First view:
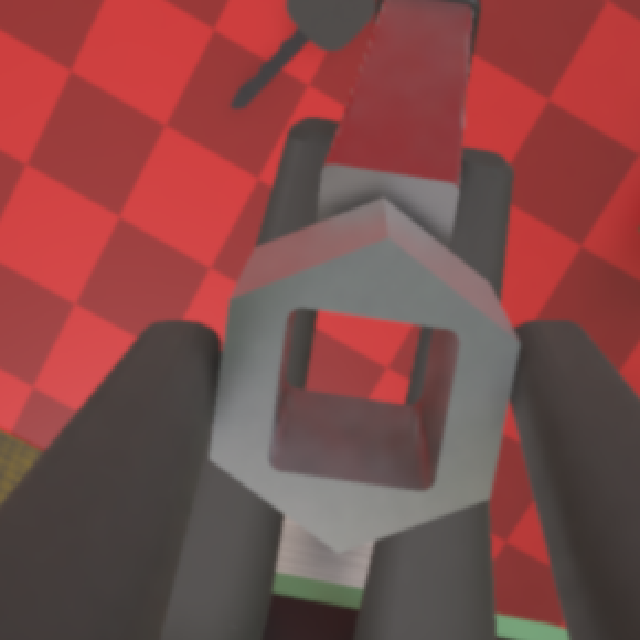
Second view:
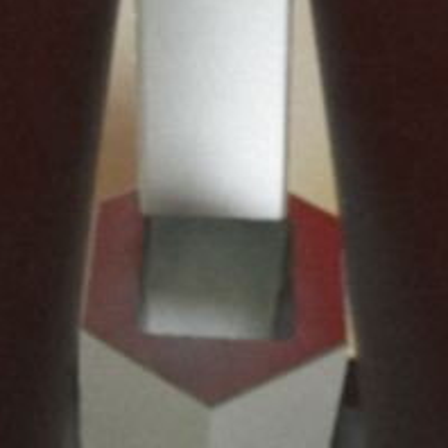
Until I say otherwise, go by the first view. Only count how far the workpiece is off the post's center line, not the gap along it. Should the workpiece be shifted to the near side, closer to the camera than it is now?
Yes

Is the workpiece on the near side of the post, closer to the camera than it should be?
No

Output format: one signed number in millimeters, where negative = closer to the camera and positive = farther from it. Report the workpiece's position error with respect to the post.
8

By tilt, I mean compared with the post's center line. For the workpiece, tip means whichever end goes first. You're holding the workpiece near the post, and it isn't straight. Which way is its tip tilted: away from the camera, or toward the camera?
away

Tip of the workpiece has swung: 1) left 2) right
1

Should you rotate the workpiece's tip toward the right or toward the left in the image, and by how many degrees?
Toward the right, 3°

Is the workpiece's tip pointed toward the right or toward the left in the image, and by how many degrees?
Toward the left, 3°
